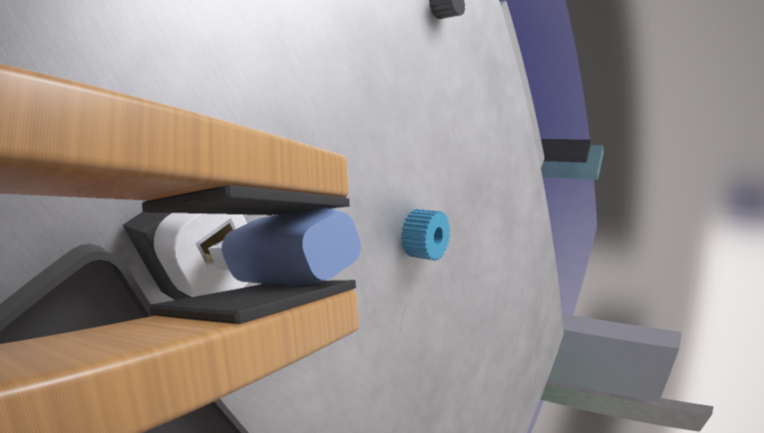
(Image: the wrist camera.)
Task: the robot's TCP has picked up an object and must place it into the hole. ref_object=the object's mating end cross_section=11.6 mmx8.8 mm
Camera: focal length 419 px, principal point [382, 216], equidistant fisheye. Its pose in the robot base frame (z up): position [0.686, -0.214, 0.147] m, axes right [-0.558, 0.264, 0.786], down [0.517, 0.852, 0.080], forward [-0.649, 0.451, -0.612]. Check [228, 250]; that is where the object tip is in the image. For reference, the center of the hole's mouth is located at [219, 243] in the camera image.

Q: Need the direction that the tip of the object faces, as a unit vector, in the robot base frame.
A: [0.00, 0.19, -0.98]
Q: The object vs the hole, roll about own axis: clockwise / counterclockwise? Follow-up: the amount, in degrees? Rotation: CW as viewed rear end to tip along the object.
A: Clockwise, 9°
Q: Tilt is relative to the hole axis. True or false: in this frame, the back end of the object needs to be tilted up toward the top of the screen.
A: False
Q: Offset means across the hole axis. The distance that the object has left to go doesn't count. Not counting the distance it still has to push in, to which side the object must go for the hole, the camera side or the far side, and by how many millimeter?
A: To the camera side, 1.6 mm.
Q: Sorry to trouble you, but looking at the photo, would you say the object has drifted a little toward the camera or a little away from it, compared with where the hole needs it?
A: away
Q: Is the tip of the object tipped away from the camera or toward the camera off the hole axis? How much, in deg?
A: Away, 8°
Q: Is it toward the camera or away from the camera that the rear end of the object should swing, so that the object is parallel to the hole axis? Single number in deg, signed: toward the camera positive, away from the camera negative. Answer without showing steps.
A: -8
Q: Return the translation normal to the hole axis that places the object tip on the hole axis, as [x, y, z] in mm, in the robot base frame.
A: [0.1, -2.2, 0.0]
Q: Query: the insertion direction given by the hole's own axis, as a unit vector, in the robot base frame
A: [0.00, 0.00, -1.00]
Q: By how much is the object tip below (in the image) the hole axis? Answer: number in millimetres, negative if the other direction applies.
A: 1.4
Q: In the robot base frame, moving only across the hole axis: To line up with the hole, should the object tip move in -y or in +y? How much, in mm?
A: -y, 2.2 mm
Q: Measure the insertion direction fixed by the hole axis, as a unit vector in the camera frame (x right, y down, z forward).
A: [-0.79, -0.08, 0.61]
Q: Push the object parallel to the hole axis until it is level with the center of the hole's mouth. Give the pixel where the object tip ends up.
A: [222, 248]
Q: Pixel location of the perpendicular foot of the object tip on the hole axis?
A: [225, 244]
